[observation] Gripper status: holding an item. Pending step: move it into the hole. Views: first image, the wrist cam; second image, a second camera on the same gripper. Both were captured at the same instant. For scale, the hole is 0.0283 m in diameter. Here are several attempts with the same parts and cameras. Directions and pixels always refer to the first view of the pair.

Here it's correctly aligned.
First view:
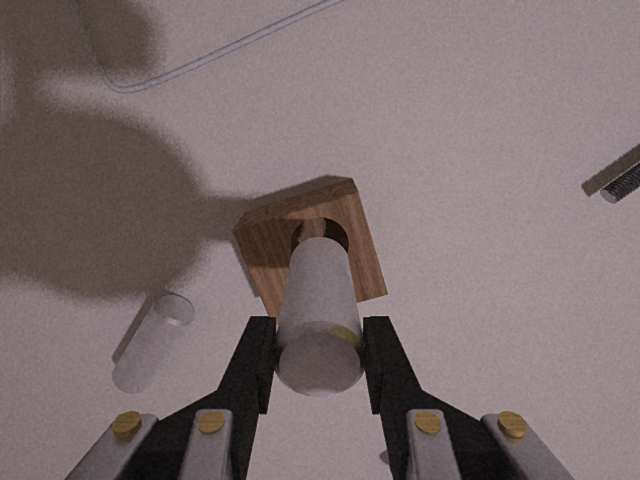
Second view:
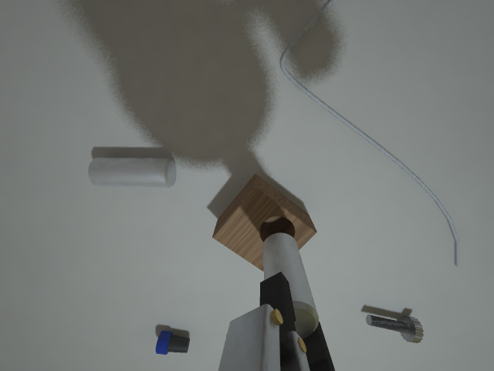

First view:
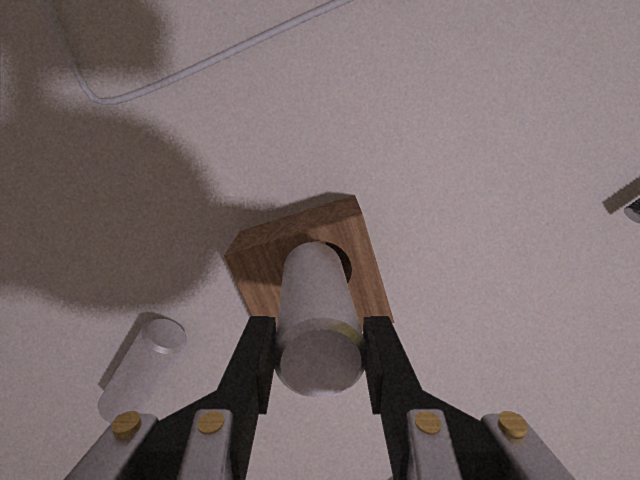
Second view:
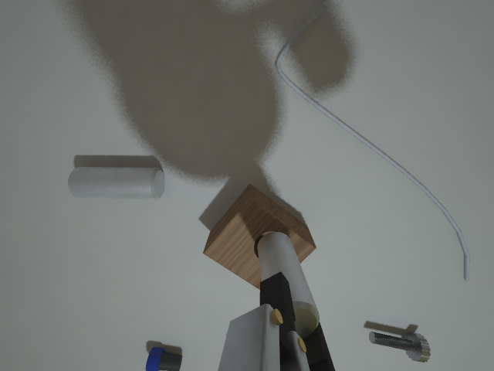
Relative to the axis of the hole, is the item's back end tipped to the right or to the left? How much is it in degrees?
3° right
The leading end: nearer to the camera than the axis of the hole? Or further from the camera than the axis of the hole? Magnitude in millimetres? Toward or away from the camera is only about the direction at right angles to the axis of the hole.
2.7 mm nearer
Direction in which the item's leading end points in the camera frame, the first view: [-0.05, -0.30, 0.95]
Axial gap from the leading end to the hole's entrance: 2.8 mm
